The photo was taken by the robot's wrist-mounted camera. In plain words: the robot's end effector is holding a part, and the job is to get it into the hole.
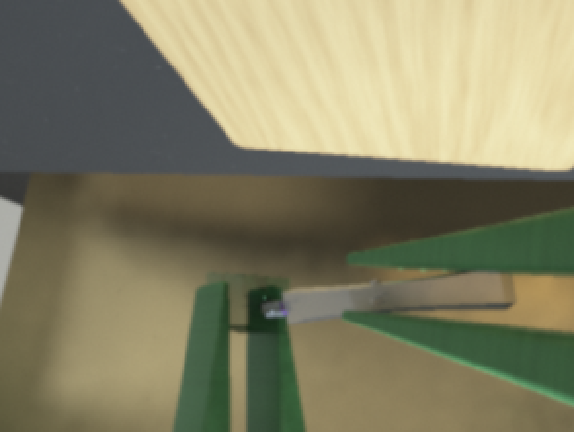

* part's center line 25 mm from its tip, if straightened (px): (319,317)
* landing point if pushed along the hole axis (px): (261,308)
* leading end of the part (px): (265,309)
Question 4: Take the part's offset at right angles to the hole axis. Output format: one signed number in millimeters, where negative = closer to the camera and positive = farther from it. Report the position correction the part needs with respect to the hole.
1
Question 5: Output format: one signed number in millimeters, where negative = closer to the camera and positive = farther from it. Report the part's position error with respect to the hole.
-1
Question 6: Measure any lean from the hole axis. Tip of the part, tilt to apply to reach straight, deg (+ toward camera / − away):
-13°
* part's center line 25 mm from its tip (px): (335,302)
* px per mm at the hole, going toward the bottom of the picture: 3.5
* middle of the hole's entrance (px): (266,304)
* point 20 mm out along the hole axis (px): (307,310)
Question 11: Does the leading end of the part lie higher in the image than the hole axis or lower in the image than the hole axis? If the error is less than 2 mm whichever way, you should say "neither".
neither
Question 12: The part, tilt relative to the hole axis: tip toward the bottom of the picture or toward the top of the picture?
down
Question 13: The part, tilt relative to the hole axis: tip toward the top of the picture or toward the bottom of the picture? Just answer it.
down
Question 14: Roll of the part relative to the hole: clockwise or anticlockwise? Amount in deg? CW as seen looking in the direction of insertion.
Hard to tell from this view: probably between 4 degrees clockwise and 34 degrees anticlockwise. I'd look again from closer, or from another side.
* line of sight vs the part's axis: 47 degrees
